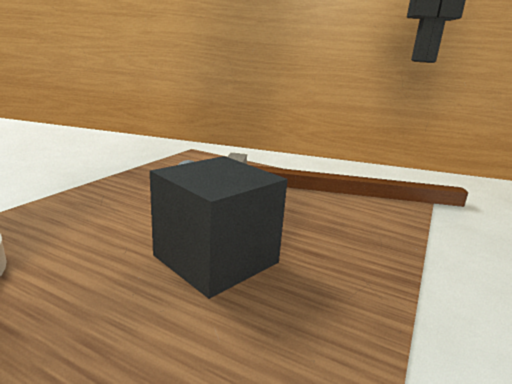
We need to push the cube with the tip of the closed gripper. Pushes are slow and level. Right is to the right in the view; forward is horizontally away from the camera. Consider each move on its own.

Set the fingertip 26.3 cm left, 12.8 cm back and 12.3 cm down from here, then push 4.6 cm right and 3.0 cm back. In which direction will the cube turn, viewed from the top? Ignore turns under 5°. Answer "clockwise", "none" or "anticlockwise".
anticlockwise

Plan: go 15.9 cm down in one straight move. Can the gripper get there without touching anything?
No

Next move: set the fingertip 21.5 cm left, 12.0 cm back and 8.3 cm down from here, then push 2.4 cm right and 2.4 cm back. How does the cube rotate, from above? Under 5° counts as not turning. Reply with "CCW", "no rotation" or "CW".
no rotation
